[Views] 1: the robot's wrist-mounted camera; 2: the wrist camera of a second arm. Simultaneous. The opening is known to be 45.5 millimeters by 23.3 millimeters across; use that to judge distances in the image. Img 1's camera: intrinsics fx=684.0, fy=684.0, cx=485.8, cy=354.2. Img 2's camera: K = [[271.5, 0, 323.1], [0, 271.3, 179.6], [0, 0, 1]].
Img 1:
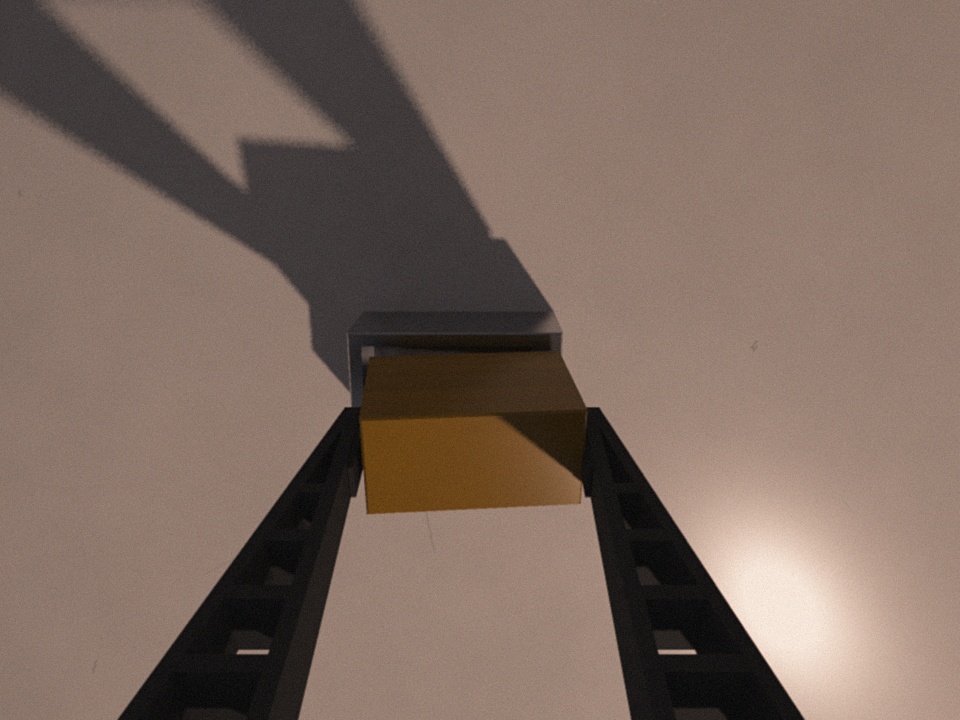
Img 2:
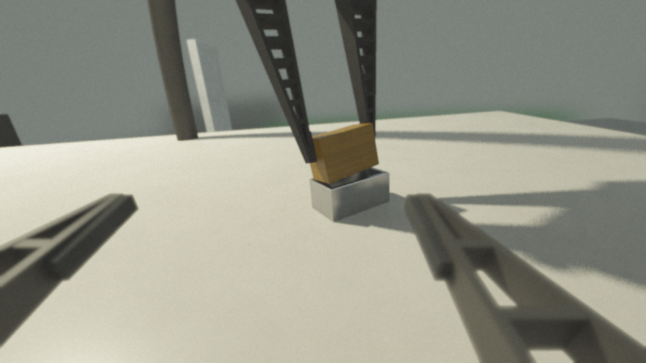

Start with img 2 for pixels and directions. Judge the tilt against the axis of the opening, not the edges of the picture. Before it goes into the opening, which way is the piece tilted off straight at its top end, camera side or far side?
Far side
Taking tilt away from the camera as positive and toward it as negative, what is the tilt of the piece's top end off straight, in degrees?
+3°
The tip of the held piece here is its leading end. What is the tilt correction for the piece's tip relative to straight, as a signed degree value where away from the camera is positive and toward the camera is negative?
+3°
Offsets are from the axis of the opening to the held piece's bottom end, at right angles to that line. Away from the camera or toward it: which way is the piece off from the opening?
toward
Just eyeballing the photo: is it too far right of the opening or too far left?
It's too far left.
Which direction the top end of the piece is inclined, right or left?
It is inclined to the left.
